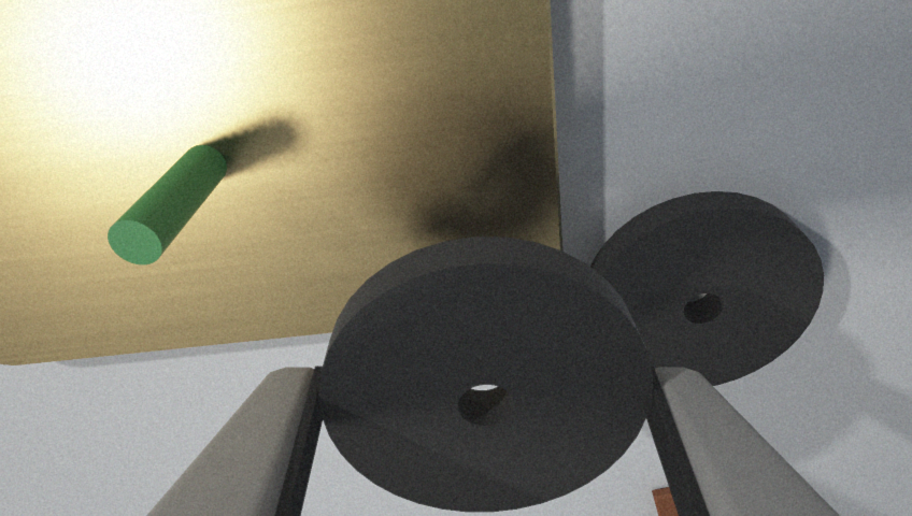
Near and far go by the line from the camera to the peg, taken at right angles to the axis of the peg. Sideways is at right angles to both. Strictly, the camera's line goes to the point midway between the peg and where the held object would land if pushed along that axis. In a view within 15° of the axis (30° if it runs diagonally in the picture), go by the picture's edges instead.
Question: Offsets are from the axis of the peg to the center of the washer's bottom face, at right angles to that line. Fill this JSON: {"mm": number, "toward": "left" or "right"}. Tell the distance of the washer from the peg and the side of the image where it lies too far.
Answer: {"mm": 44.6, "toward": "right"}
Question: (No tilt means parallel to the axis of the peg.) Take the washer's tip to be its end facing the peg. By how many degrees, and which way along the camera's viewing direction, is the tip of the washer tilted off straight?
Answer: 3° away from the camera
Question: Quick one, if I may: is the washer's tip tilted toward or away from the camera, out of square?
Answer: Away
